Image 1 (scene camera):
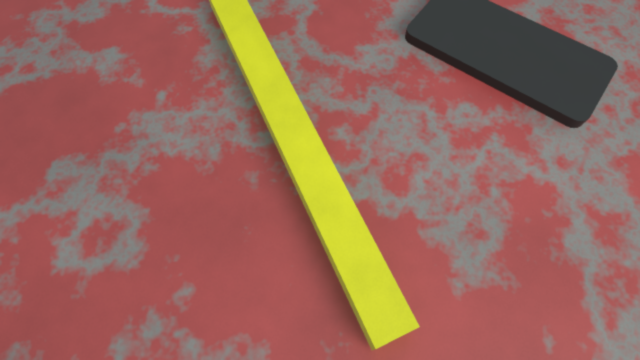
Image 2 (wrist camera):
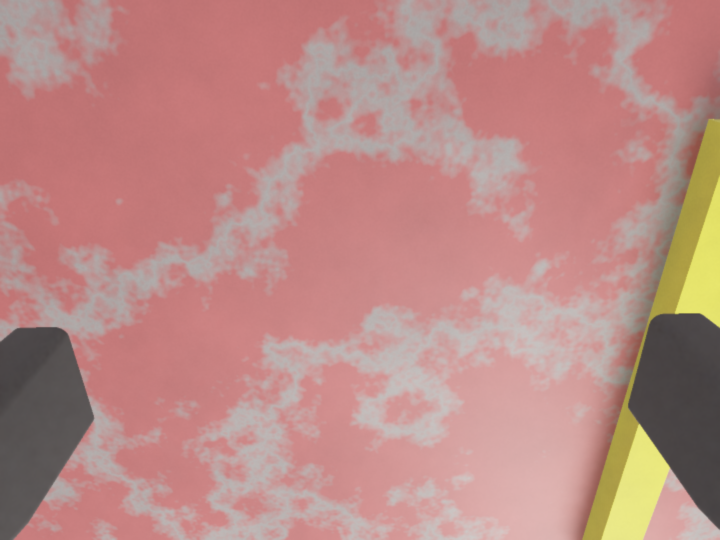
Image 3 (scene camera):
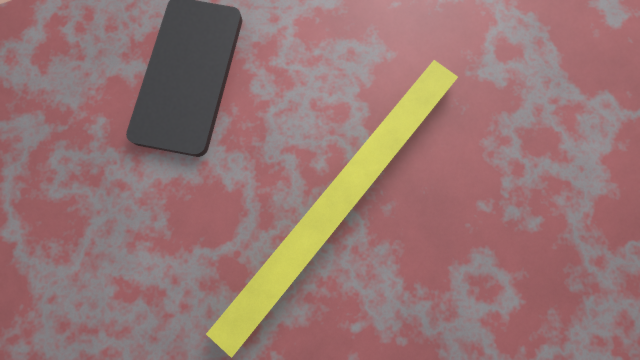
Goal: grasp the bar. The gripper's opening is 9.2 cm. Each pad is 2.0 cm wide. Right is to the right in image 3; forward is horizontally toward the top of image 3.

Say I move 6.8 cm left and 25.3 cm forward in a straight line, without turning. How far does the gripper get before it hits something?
All the way
